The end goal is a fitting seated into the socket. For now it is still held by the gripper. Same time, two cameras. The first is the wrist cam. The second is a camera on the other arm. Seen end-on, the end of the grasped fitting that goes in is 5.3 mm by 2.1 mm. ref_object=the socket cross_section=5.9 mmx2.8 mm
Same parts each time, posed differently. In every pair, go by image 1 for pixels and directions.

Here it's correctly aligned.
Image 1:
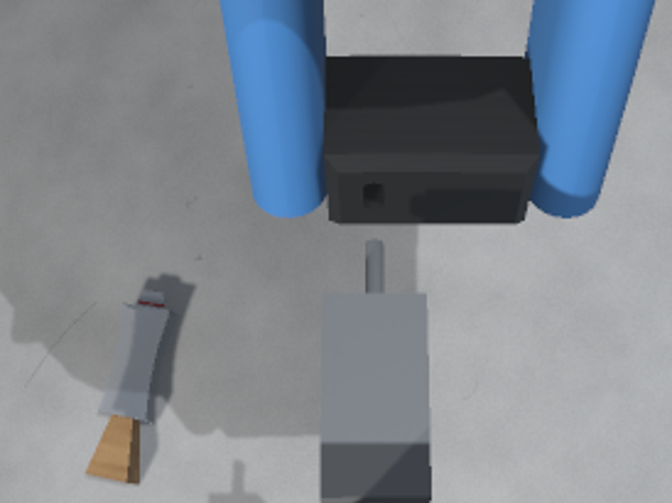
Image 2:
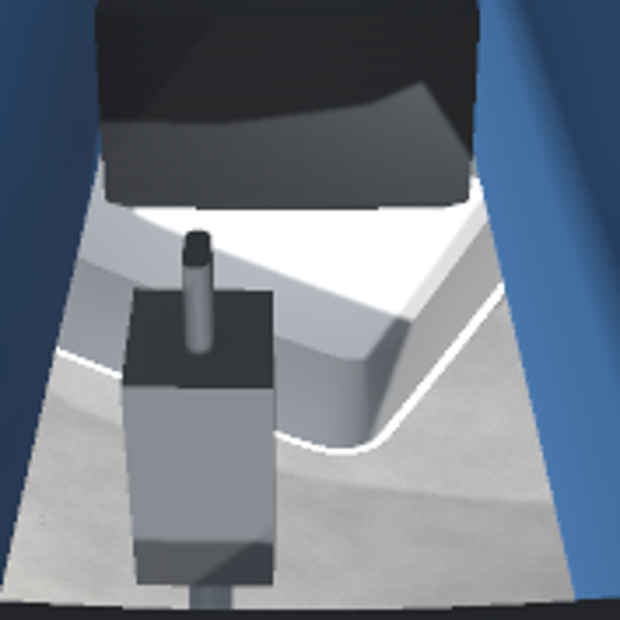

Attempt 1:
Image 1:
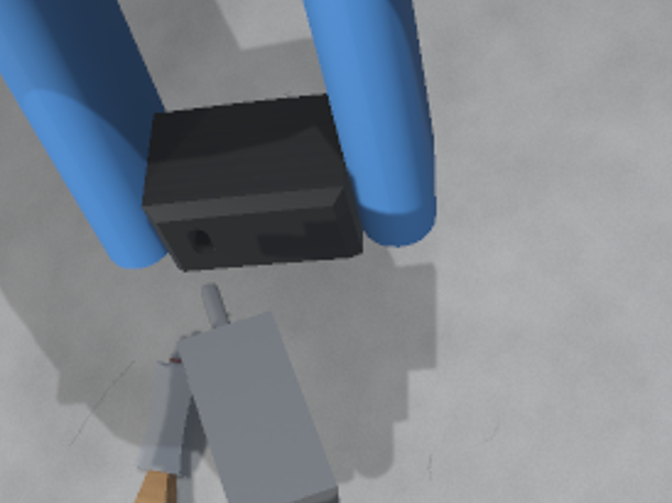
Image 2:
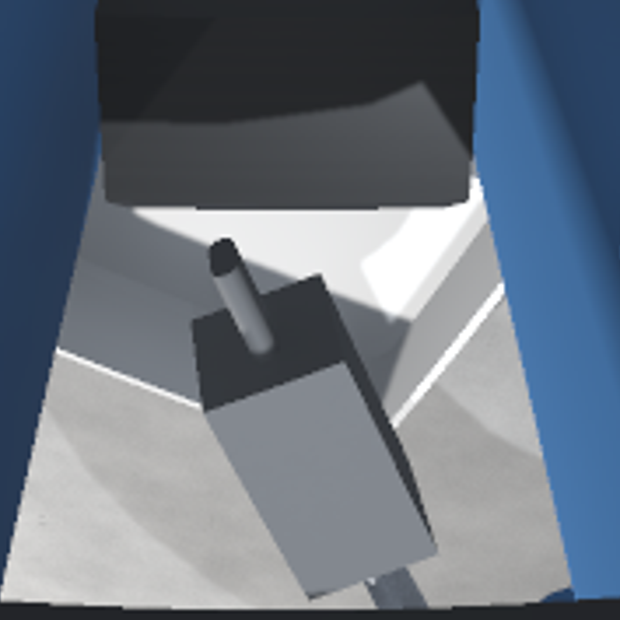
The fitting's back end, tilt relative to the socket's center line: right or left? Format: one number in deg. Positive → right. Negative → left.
+19

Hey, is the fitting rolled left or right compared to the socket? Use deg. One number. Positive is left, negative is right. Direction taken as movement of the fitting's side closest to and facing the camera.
-8
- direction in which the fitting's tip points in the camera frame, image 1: [-0.33, -0.86, 0.40]

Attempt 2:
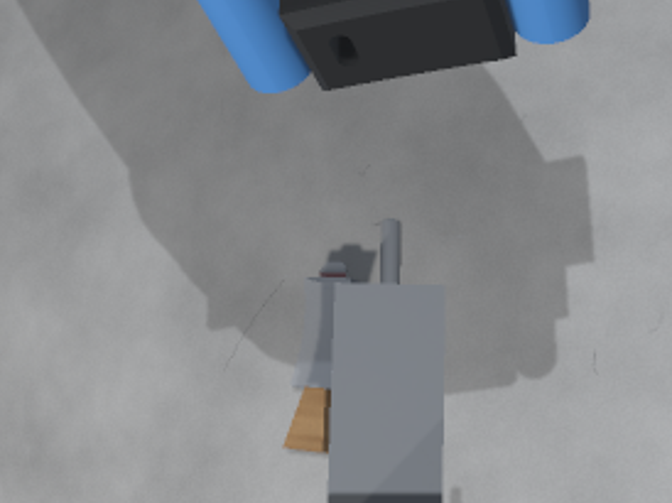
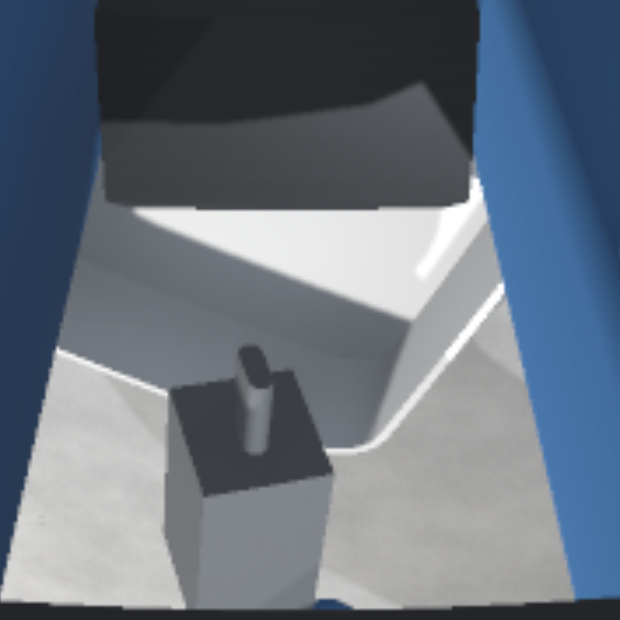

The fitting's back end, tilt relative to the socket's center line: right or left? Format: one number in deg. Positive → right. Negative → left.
-1

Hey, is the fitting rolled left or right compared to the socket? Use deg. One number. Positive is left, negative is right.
-17
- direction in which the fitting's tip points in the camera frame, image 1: [0.03, -0.99, 0.16]

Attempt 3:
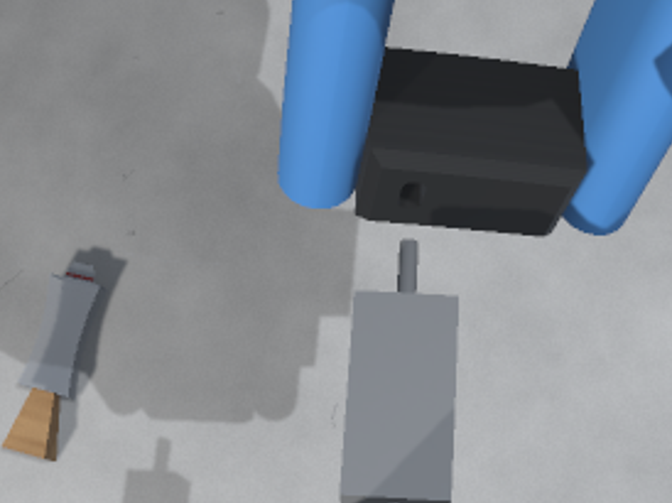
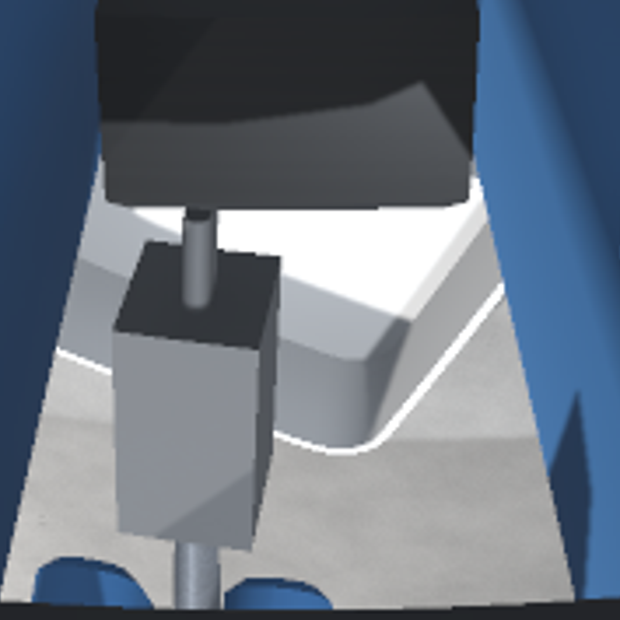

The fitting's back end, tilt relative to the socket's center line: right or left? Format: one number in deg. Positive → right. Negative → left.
-2

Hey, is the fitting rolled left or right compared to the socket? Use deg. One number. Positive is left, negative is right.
+8
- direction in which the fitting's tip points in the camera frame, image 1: [0.07, -0.95, 0.29]

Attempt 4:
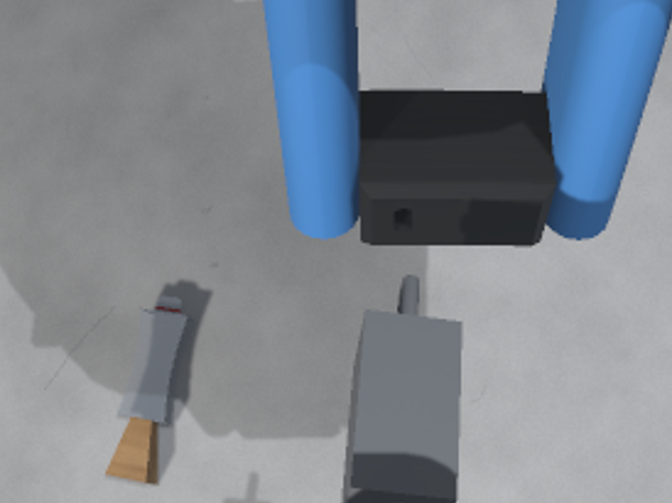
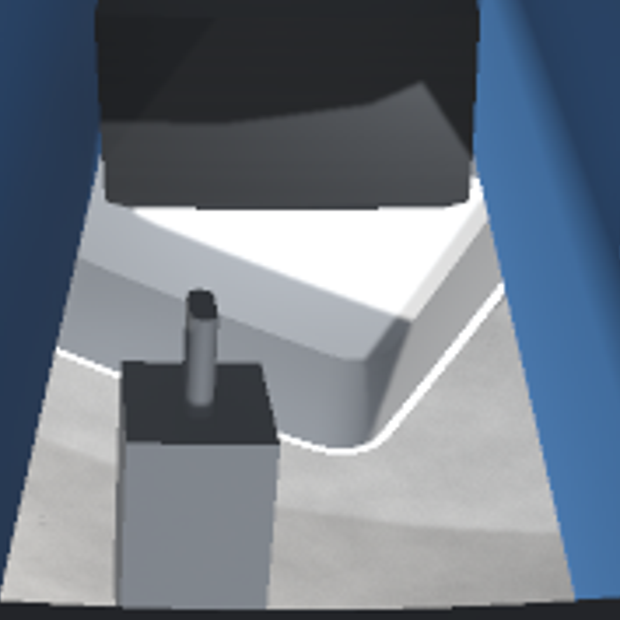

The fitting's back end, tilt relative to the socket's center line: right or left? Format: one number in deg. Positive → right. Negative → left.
-3

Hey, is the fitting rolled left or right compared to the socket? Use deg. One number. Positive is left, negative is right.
-7
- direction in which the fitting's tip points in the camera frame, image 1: [0.08, -0.88, 0.47]
